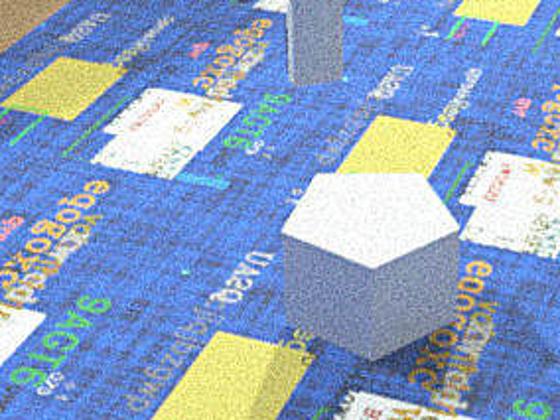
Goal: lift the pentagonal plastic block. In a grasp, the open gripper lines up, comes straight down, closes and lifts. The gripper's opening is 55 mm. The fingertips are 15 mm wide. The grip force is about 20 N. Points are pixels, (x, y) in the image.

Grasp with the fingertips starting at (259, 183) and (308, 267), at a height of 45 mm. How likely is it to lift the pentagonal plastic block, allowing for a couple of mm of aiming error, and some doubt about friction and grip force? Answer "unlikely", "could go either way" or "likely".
unlikely
